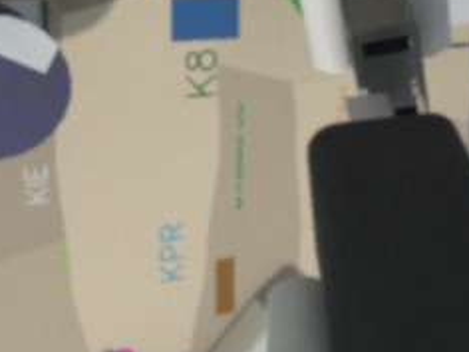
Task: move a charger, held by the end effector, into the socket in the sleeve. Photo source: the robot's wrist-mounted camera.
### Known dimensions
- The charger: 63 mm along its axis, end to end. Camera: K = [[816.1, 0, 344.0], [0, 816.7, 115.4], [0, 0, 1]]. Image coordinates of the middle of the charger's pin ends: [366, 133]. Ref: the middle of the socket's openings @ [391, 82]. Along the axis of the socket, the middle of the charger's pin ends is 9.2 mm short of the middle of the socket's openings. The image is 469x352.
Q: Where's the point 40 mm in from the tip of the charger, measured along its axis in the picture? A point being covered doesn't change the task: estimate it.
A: [420, 315]
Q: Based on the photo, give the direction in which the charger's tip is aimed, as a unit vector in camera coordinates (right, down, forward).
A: [-0.13, -0.50, 0.86]
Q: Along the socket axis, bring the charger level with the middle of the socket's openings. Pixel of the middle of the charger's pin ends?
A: [361, 106]
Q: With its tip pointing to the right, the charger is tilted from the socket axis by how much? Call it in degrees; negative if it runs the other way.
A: -3
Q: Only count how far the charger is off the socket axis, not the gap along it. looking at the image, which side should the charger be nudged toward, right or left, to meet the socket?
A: right
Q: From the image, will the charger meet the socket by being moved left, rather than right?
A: No
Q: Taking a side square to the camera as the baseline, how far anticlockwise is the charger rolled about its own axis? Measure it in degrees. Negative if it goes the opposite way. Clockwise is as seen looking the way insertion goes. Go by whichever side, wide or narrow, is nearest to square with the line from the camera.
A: -12
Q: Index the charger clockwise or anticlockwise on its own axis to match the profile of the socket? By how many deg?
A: anticlockwise, 6°
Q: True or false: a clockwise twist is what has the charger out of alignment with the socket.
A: True
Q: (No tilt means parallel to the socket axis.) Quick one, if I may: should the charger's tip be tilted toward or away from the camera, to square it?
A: Away
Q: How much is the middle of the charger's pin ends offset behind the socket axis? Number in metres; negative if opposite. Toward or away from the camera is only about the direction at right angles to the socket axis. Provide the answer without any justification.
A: 0.003
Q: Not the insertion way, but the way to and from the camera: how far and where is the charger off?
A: 3 mm too far from the camera
